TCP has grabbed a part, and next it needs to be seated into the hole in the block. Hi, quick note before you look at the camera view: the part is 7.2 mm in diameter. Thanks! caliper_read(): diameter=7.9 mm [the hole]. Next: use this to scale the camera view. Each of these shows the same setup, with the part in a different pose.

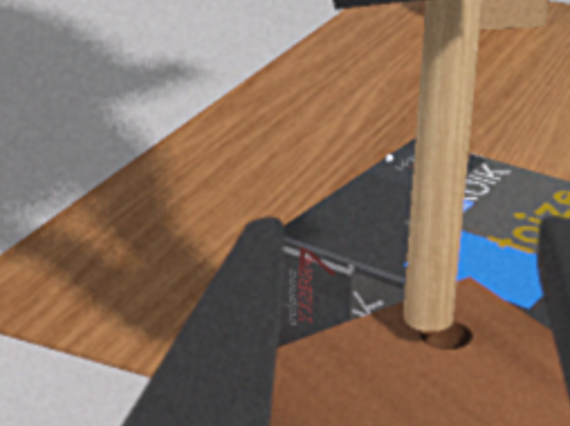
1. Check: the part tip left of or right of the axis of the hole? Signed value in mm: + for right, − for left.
-3

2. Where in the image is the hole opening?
(446, 334)

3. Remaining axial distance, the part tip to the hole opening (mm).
2 mm

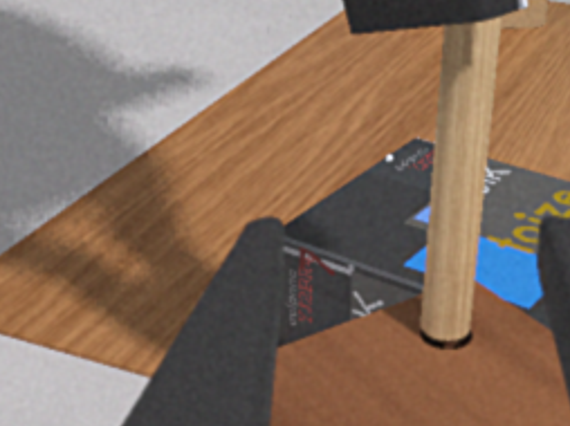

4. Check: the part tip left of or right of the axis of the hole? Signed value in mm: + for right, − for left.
0

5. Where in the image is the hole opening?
(446, 334)

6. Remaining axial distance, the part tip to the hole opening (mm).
0 mm

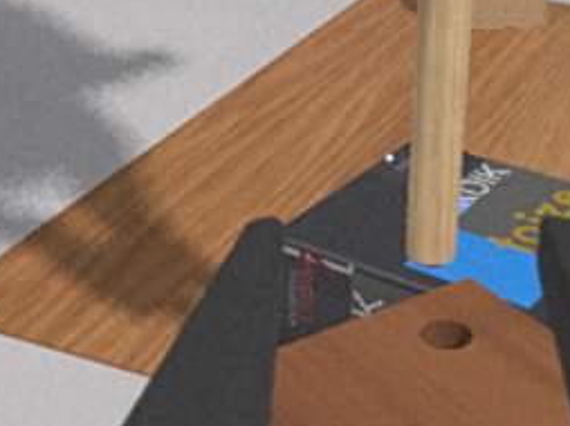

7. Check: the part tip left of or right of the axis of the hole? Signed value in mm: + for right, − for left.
-3

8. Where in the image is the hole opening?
(446, 334)

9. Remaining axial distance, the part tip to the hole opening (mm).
11 mm

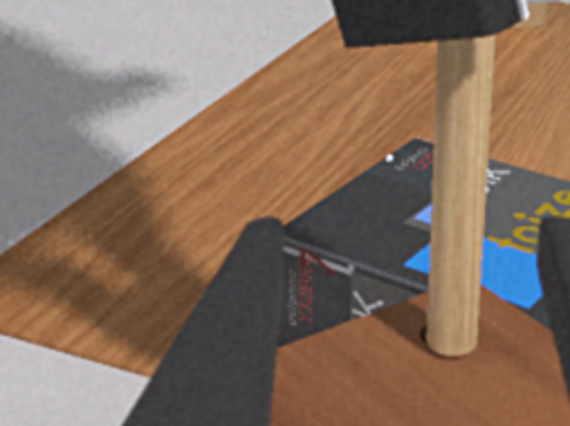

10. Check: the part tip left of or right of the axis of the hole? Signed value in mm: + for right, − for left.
1

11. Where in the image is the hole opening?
(446, 334)

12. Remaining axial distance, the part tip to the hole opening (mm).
0 mm

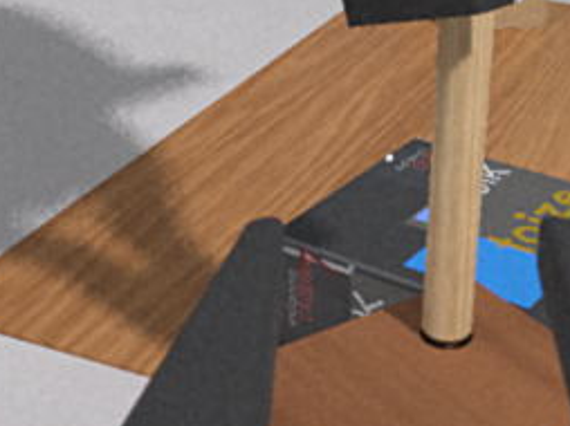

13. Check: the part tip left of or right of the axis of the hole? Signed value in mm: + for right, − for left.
0

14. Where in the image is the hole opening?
(446, 334)

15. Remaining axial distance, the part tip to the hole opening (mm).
0 mm

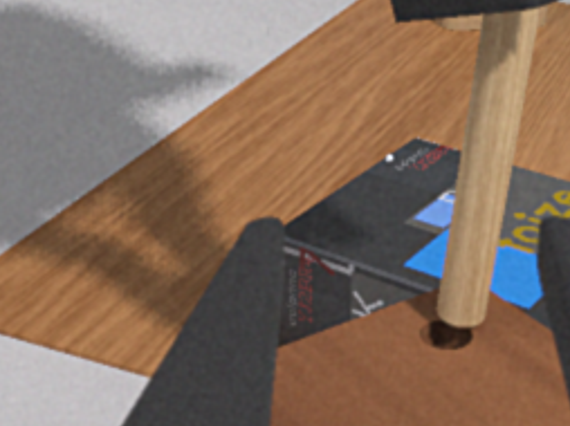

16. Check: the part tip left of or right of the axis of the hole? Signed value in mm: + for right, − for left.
2

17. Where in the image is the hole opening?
(446, 334)

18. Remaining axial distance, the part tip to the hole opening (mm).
1 mm

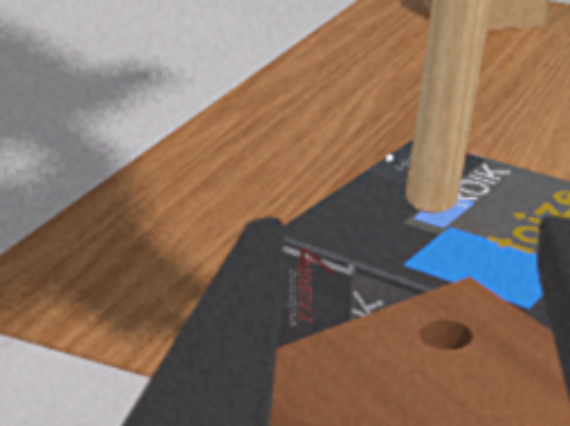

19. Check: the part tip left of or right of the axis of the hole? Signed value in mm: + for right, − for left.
-3

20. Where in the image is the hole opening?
(446, 334)

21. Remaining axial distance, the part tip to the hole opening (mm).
22 mm

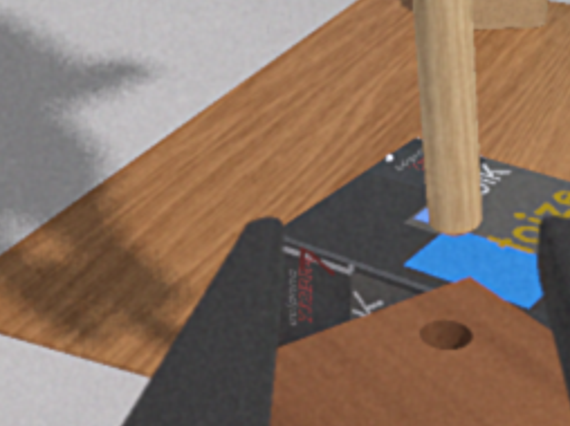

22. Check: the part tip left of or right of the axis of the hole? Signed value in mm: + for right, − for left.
0

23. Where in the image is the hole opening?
(446, 334)

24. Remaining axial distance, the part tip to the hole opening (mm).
21 mm
